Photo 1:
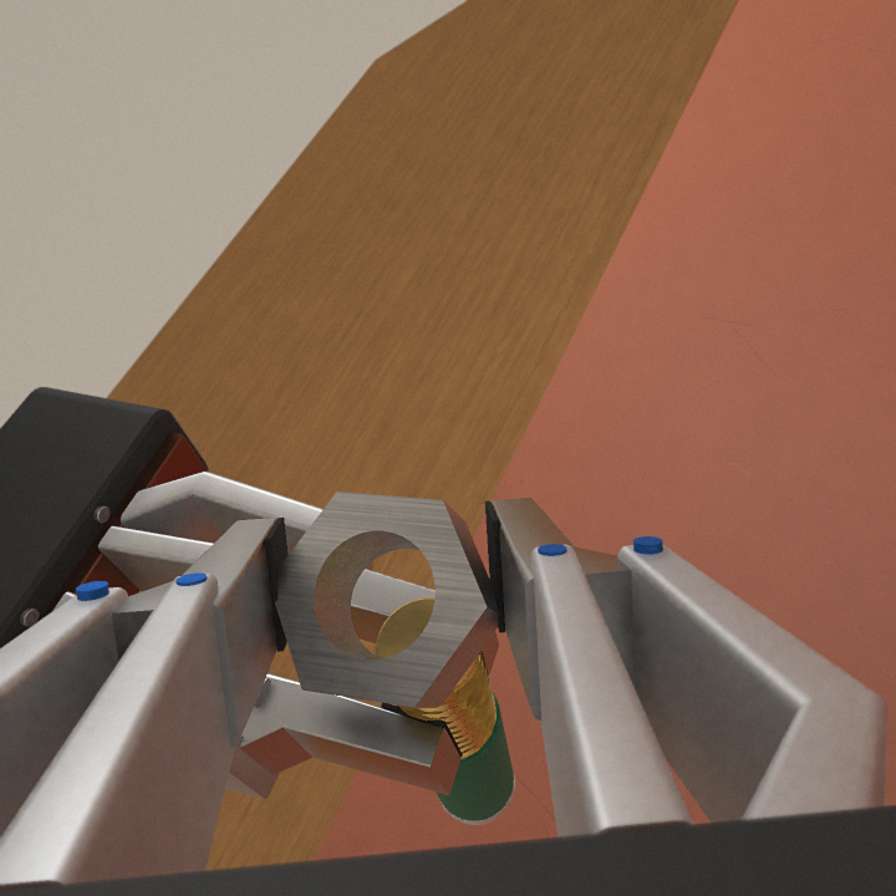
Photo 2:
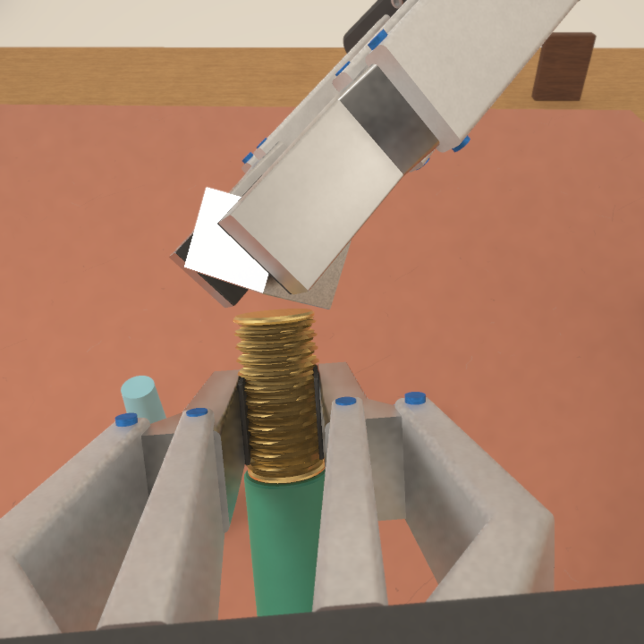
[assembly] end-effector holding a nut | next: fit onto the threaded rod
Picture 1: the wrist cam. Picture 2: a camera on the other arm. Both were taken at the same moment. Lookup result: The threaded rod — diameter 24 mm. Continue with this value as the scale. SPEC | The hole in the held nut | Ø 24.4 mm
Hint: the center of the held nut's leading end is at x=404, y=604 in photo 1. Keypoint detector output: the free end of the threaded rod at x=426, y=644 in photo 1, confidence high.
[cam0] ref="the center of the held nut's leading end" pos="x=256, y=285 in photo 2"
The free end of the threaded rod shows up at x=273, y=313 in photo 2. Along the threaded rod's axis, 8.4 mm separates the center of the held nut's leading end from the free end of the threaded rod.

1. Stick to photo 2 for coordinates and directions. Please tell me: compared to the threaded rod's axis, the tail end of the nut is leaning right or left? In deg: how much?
right, 21.1 deg
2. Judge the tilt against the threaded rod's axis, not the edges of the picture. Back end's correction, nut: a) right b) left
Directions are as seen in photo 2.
b
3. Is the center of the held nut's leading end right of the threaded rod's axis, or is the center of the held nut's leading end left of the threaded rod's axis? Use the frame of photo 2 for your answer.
left
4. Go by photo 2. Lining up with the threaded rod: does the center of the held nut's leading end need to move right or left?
right
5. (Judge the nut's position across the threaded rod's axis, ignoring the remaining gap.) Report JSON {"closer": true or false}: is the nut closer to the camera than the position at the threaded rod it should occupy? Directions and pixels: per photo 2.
{"closer": true}
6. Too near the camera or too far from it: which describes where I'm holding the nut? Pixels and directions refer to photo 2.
Too near the camera.
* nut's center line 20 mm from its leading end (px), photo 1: x=374, y=594
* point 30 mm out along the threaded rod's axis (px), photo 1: x=403, y=578
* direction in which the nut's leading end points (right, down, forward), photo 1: [0.23, 0.29, 0.93]
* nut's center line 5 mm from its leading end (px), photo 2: x=261, y=268
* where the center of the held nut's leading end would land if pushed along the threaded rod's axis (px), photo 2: x=258, y=316
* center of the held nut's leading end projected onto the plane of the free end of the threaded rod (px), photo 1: x=410, y=621
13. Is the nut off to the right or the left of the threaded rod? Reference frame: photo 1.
It's off to the left.
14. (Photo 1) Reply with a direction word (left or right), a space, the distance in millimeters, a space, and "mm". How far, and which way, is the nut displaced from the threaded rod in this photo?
left 1.6 mm
